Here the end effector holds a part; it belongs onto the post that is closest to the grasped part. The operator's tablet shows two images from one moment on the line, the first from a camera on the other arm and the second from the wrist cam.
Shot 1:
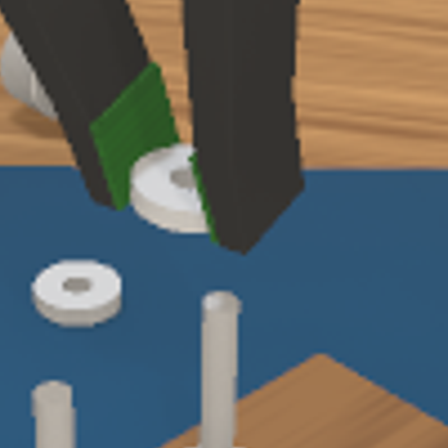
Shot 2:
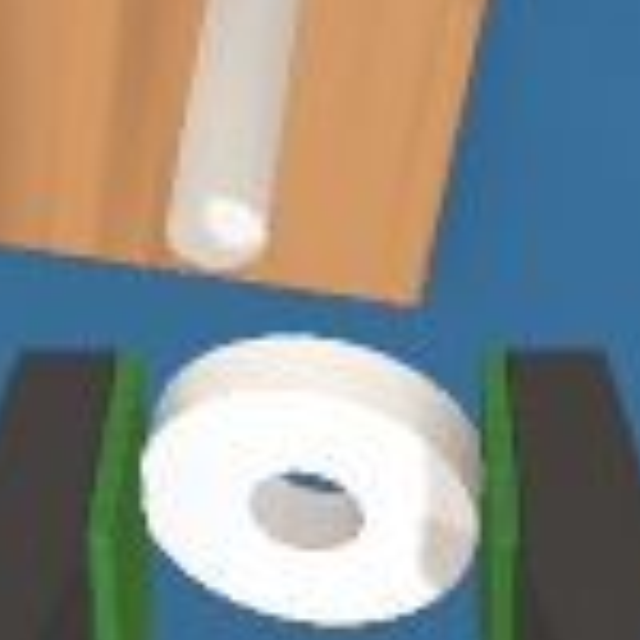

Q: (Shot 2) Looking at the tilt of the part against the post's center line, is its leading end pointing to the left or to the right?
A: Right

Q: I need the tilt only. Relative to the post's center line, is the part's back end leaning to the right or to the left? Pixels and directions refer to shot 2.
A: Left

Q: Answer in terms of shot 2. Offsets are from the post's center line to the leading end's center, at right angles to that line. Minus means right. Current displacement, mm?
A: -8.1 mm

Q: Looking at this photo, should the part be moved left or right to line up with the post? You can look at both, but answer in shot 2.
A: It should be moved left.
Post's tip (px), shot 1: x=221, y=301
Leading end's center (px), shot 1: x=187, y=200
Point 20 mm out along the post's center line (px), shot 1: x=223, y=204
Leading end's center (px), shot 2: x=319, y=453
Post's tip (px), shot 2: x=215, y=233
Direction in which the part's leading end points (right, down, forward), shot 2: [0.16, -0.64, 0.75]
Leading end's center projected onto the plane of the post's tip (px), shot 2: x=342, y=244
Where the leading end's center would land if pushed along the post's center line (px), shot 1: x=186, y=284

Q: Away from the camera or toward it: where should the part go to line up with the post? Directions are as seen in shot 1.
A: Toward it
